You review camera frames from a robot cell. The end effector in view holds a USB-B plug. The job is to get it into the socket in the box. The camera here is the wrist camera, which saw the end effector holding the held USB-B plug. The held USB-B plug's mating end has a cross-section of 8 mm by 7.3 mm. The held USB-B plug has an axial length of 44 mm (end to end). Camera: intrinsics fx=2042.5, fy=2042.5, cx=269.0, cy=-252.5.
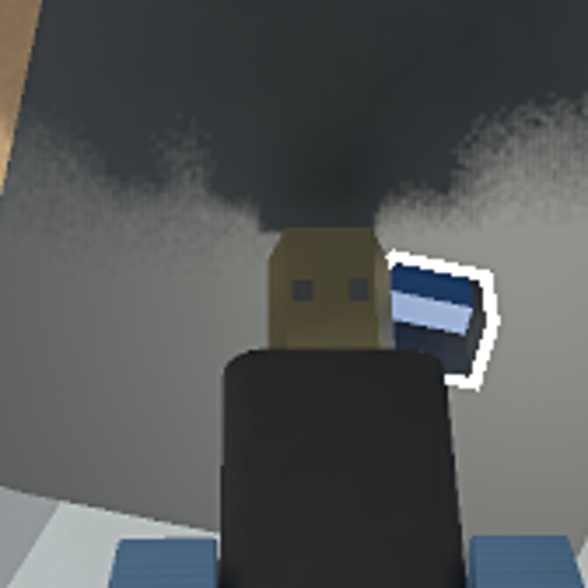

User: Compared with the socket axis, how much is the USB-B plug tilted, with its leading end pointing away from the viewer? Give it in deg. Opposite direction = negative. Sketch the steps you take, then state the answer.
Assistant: Leading end at (327, 265)
20 mm back along its center line: (337, 519)
If it were straight, that would be at (327, 459)
The difference has a component of 66.5 px away from the viewer
At about 14.55 px/mm, that's 66.5 / 14.55 = 4.6 mm
Its rear end leans asin(4.6 / 20) = 13° that way, so its leading end points toward the viewer
Answer: -13
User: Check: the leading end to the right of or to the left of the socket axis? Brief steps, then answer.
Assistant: Leading end at (327, 265), socket at (424, 318)
Gap along the axis ≈ 5.3 mm
Pushed straight in, it lands at (328, 222)
Its miss has a component of 93.0 px to the left
Scale that way ≈ 14.44 px/mm
Offset = 93.0 / 14.44 = 6.4 mm
Answer: left
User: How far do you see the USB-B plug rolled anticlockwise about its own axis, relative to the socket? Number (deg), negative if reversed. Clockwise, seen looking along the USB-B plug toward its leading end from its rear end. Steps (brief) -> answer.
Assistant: Across its leading end, its midline runs from (267, 265) to (388, 264)
Matched to the socket, that would run from (269, 255) to (386, 274)
So it's rolled about 13° anticlockwise
Answer: 13
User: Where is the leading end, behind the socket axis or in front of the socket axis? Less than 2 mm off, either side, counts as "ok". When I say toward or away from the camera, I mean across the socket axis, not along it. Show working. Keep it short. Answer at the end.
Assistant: Leading end at (327, 265), socket at (424, 318)
Gap along the axis ≈ 5.3 mm
Pushed straight in, it lands at (328, 222)
Its miss has a component of 98.8 px toward the viewer
Scale that way ≈ 12.54 px/mm
Offset = 98.8 / 12.54 = 7.9 mm
Answer: in front
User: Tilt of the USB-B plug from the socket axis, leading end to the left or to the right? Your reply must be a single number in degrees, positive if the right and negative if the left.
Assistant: -1
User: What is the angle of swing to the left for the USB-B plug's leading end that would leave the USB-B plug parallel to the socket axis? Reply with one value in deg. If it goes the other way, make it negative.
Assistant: -1
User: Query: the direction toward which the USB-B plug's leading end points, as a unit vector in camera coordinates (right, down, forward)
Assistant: [0.00, -0.52, 0.85]
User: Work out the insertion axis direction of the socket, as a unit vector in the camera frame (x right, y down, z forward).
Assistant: [0.03, -0.31, 0.95]
